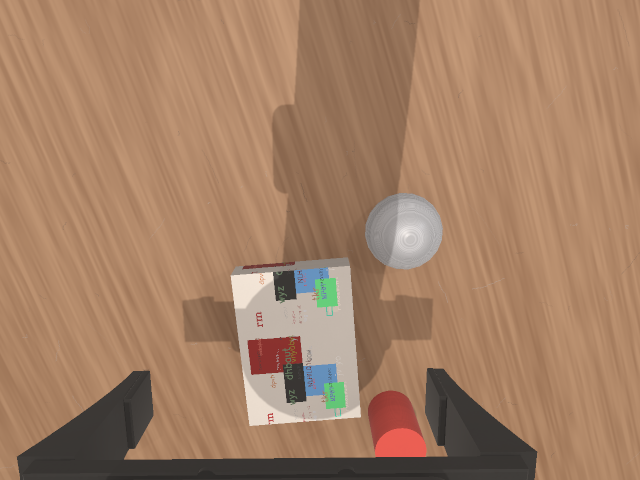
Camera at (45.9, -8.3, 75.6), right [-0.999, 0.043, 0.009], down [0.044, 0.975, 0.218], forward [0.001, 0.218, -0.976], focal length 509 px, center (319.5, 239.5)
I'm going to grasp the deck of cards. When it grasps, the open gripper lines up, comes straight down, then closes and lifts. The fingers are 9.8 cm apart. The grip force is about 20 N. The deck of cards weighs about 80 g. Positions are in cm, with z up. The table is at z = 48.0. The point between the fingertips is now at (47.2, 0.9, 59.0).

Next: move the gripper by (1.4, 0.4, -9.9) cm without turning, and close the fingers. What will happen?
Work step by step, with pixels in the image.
Open fingertips: (183, 308) and (361, 307)
Their height above the table: 1.0 cm
Way in: clear.
The fingers overlap it by 0.8 cm from their tips.
Width at the pads: 6.5 cm
Once gripped, the pads press on it about 5° from head-on.
Weight: about 80 g
Center of mass: (298, 342), 2.1 cm horizontally from the middle of where it's gripped
The pads can hold that.
Answer: It's held firmly, and lifts cleanly.

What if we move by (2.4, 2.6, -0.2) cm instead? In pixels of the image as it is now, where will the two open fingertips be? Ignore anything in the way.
(97, 457) and (359, 454)

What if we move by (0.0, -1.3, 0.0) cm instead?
(148, 359) and (425, 357)

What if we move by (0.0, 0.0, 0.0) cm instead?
(152, 392) and (425, 390)

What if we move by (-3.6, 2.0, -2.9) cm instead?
(265, 396) and (496, 394)

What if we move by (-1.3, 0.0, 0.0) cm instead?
(188, 391) and (461, 388)

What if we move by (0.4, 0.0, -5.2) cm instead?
(178, 334) and (391, 333)

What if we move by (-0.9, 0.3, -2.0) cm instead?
(192, 372) and (438, 370)

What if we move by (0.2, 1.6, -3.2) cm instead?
(174, 388) and (403, 386)
